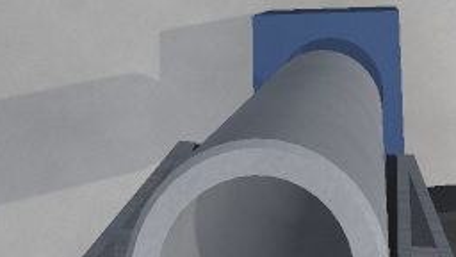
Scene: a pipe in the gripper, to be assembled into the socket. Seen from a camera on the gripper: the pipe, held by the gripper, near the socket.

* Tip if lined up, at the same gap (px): (322, 110)
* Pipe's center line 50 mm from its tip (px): (308, 147)
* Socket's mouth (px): (329, 92)

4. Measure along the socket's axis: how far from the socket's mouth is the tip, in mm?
Hard to tell when looking along the axis: about 20 to 49 mm. A side view would help.
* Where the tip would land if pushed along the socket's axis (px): (329, 92)
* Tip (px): (322, 110)
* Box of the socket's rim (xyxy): [277, 38, 382, 147]
